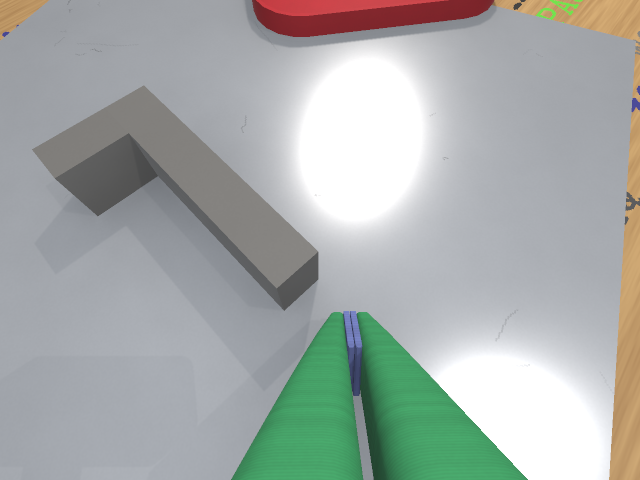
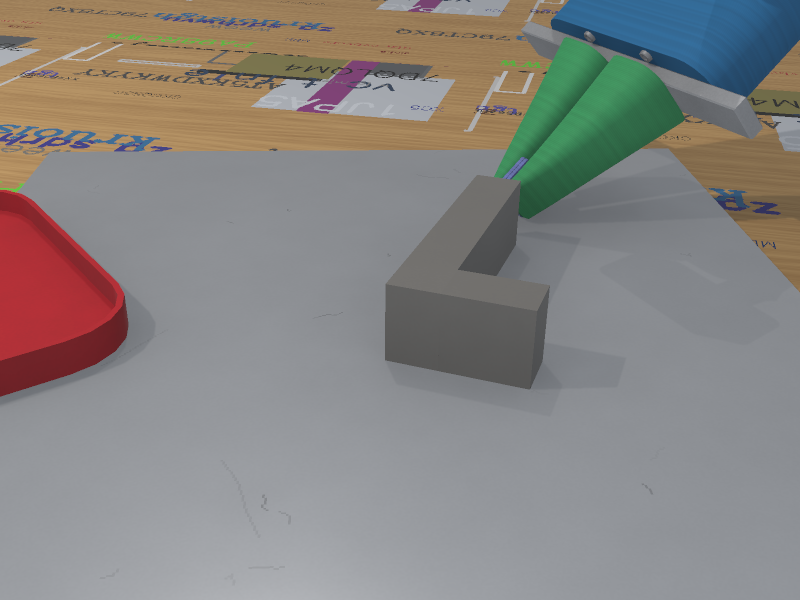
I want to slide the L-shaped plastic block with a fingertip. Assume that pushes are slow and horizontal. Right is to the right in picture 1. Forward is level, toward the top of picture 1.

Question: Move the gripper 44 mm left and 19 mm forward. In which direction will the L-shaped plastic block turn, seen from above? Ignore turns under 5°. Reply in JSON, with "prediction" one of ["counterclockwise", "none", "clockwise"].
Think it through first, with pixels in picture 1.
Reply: The push goes from (348, 334) to (216, 275).
In picture 1, it goes mostly left.
The center of mass is at (185, 186). Projected to the push's height, it's at (190, 194).
The push's line passes below the center of mass.
Pushing left, below the center of mass, turns it clockwise.
Answer: {"prediction": "clockwise"}
